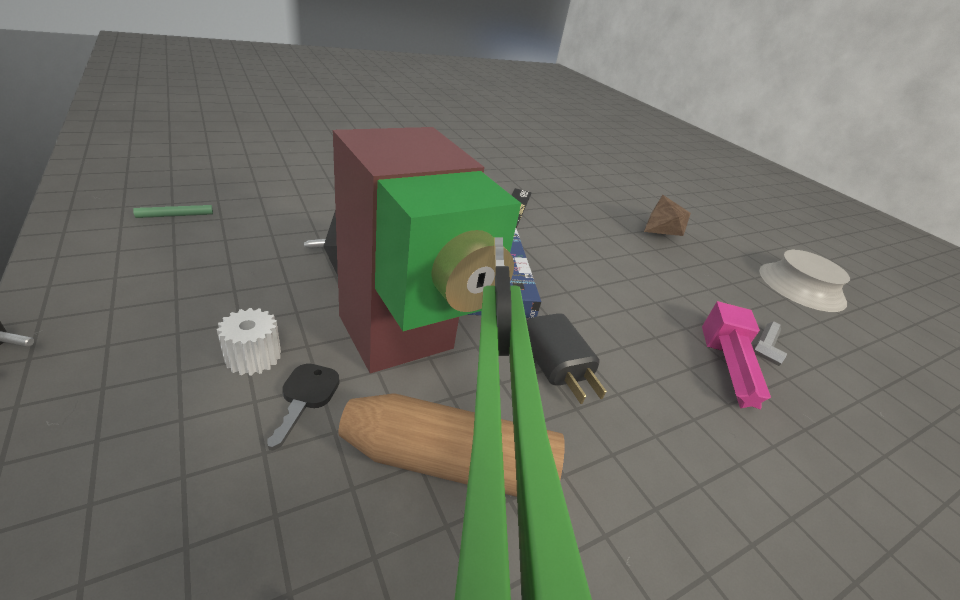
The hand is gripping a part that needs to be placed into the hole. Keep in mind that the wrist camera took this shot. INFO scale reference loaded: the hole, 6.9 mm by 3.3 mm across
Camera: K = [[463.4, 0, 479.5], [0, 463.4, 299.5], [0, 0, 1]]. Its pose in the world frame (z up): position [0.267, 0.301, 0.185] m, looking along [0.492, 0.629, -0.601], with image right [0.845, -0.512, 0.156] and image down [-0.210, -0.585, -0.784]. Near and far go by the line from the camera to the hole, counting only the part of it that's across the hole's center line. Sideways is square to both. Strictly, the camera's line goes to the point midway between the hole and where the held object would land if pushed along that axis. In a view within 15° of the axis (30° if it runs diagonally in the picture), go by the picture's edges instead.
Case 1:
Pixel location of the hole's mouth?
(480, 280)

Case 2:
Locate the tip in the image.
(498, 239)

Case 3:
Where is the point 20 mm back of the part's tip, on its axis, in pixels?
(500, 274)

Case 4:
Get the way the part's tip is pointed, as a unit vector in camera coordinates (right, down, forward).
[0.00, -0.67, 0.74]

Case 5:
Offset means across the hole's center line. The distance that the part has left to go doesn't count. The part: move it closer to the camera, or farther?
Farther

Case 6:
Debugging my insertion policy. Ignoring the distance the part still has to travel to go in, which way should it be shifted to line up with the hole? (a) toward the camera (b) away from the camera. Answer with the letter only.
b

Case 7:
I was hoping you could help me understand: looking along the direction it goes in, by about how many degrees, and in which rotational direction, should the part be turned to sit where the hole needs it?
10.2° clockwise

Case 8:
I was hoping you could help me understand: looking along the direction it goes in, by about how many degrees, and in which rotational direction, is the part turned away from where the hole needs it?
10.2° counterclockwise

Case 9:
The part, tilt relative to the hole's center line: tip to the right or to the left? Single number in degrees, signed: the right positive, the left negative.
24.5

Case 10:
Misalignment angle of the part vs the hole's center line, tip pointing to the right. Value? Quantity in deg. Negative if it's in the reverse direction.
24.5

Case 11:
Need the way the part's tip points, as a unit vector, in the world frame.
[0.51, 0.86, 0.08]

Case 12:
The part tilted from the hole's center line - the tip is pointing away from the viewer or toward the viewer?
away

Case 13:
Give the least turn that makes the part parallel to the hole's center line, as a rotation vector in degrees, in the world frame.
[-5, 0, 30]

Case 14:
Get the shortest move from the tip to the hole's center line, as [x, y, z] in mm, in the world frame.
[-2.7, 0.0, -19.0]
